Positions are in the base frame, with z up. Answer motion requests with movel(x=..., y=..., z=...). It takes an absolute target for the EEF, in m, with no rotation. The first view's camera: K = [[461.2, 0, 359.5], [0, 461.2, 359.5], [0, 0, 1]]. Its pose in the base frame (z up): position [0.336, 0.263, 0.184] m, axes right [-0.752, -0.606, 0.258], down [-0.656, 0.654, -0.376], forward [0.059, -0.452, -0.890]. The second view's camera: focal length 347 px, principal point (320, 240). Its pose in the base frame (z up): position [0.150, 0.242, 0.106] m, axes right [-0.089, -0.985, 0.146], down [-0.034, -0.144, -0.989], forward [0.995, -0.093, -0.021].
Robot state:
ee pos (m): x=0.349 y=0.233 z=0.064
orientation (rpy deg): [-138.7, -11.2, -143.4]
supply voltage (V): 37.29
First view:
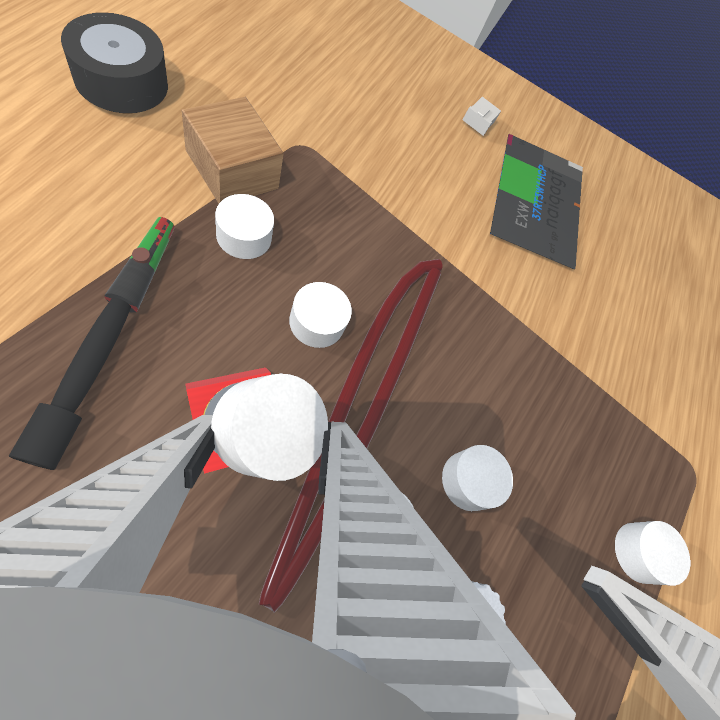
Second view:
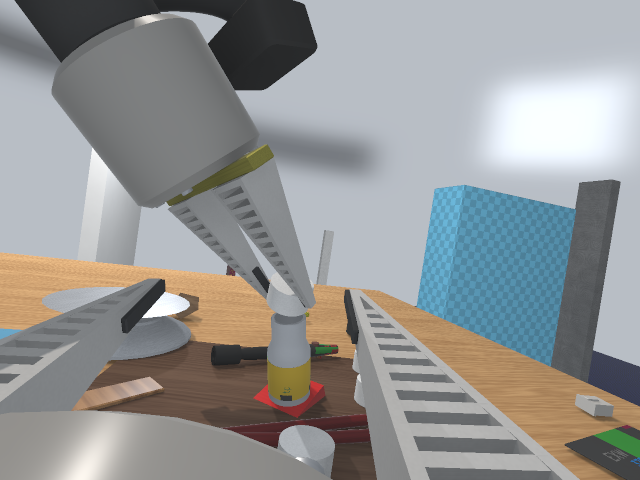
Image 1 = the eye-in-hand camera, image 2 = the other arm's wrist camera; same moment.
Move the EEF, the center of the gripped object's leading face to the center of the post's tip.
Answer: movel(x=0.352, y=0.231, z=0.055)
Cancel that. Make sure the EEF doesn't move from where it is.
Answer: movel(x=0.349, y=0.233, z=0.064)
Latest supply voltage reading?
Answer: 37.29 V
